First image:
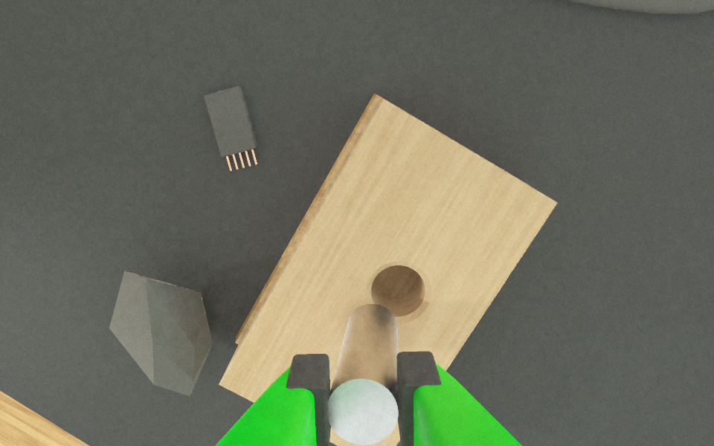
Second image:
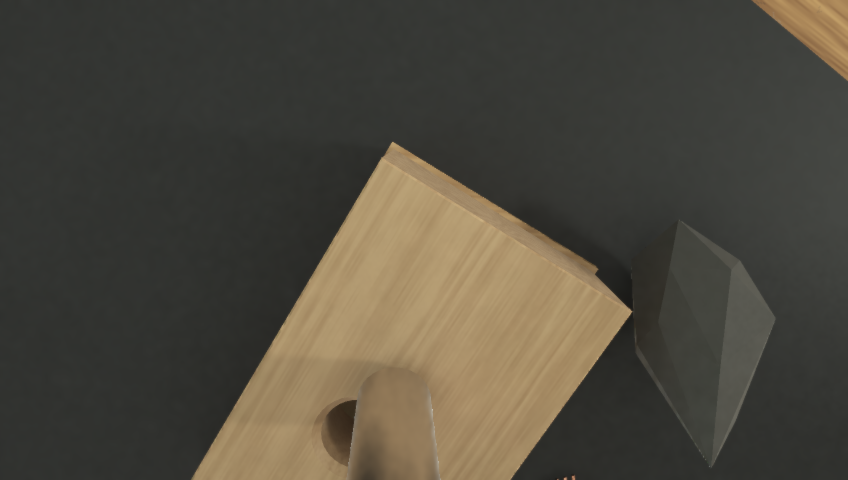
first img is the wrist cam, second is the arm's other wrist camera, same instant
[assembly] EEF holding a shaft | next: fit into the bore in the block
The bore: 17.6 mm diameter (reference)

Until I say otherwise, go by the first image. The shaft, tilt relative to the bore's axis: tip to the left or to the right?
right
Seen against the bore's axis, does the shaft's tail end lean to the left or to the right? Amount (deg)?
left, 3.8 degrees
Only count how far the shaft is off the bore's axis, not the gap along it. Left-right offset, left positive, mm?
9.9 mm
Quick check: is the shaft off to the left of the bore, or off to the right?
It's off to the left.
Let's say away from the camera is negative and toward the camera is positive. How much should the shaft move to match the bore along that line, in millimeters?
+9.6 mm
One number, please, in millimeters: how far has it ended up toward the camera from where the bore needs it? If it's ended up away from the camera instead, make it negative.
-9.6 mm
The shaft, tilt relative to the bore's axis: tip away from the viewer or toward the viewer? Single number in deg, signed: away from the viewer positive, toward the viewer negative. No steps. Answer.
2.4
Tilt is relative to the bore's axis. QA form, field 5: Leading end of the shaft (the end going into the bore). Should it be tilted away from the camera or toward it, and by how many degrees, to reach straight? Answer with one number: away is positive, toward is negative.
-2.4°
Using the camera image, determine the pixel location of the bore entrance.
(398, 293)
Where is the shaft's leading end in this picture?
(372, 328)
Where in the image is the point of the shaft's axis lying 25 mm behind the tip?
(368, 360)
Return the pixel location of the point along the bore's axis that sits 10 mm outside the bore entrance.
(400, 303)
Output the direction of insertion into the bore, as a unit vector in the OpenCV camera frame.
[0.00, -0.21, 0.98]
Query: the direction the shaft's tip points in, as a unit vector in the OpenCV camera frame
[0.07, -0.18, 0.98]
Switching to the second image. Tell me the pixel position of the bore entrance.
(357, 438)
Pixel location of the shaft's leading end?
(394, 401)
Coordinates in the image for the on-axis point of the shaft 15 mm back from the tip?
(393, 440)
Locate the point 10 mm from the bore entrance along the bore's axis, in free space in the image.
(351, 464)
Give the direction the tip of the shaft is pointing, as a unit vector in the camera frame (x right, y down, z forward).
[-0.06, -0.24, 0.97]
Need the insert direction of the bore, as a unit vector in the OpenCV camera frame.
[0.01, -0.21, 0.98]
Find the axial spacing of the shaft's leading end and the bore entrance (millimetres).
2.5 mm
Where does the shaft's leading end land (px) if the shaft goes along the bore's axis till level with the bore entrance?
(395, 396)
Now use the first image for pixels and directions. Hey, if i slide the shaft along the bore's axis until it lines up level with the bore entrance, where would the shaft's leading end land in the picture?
(372, 325)
